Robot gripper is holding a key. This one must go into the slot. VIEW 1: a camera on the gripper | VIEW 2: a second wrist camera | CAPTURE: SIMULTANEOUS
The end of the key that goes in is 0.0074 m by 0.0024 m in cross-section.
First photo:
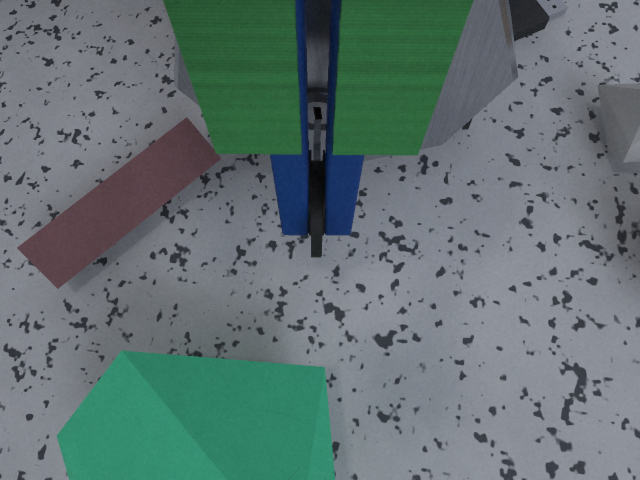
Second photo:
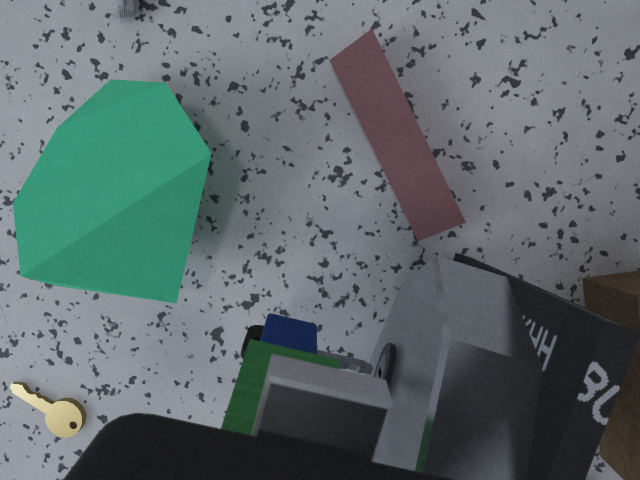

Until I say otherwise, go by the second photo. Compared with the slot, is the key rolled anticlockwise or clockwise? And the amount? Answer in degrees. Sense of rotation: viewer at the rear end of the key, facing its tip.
6° clockwise
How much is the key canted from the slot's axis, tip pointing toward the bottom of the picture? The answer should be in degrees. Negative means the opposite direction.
-4
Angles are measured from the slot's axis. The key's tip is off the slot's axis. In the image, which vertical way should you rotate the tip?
Down
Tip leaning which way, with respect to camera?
Away from the camera.
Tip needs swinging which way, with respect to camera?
Toward the camera.
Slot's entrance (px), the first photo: (317, 113)
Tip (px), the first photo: (317, 121)
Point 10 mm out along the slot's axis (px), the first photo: (316, 138)
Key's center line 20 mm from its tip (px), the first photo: (317, 170)
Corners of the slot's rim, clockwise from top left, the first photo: (313, 106), (320, 106), (322, 119), (315, 119)
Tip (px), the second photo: (371, 369)
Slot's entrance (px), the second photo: (380, 372)
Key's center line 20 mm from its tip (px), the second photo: (318, 357)
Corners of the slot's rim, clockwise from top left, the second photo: (380, 365), (382, 373), (379, 379), (378, 371)
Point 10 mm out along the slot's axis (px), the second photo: (353, 364)
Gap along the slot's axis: 3.2 mm
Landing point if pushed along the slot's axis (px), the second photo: (380, 372)
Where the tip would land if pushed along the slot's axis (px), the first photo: (317, 113)
